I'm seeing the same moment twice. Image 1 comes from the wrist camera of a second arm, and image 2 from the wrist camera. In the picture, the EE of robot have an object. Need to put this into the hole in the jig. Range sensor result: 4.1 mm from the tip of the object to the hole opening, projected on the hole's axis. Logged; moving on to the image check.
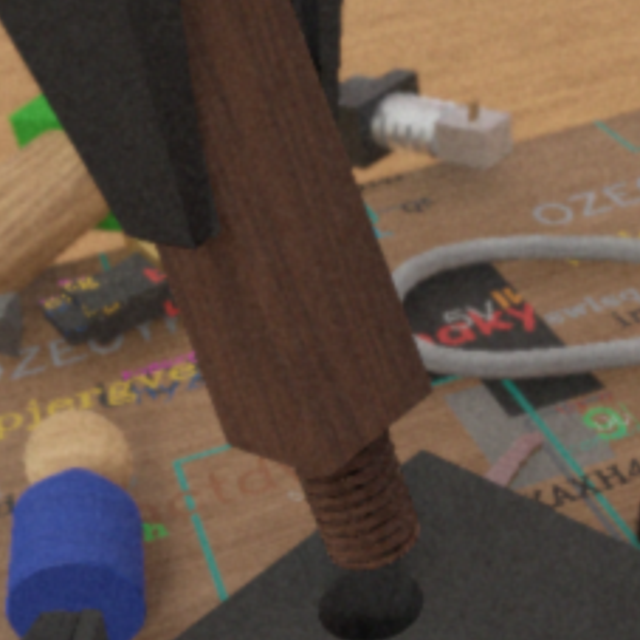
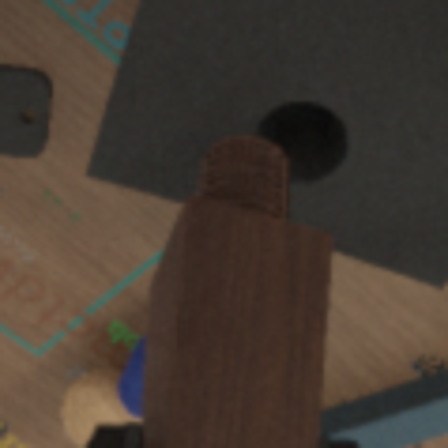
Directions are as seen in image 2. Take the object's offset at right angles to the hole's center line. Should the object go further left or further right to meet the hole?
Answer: right
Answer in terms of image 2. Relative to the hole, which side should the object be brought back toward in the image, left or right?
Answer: Right
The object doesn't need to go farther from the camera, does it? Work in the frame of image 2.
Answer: No, it doesn't.
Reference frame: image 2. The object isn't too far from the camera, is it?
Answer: Yes, it is.
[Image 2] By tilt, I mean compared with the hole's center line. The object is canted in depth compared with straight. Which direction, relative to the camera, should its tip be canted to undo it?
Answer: Away from the camera
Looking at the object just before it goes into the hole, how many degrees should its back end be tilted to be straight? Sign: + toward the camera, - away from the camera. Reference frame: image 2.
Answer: +10°
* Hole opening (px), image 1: (370, 603)
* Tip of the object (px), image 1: (374, 540)
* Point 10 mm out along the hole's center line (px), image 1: (361, 556)
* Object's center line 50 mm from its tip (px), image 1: (263, 239)
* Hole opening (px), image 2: (301, 143)
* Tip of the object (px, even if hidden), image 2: (245, 167)
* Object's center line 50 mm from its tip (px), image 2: (227, 404)
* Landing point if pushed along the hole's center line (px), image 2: (246, 156)
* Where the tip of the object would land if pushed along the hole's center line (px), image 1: (378, 559)
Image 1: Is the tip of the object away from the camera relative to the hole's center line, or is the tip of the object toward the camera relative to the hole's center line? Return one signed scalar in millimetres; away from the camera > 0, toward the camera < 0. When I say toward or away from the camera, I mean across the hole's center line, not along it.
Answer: 9.8
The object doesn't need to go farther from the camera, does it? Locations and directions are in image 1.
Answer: No, it doesn't.
